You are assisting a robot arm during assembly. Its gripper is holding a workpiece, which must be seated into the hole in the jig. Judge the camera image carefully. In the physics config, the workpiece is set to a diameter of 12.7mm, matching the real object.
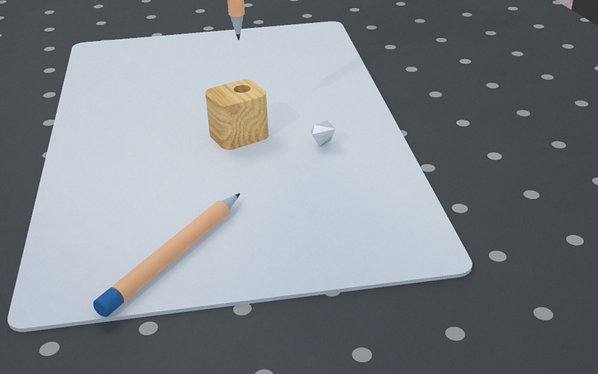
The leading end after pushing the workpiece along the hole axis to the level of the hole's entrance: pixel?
(242, 88)
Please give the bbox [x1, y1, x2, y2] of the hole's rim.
[233, 85, 250, 92]
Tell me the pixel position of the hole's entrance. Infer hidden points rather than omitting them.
(242, 88)
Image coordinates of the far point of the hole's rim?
(241, 85)
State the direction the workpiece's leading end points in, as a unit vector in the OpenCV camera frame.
[0.02, 0.83, 0.55]
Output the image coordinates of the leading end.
(238, 39)
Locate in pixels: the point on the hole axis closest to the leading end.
(238, 39)
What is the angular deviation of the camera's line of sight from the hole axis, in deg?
64
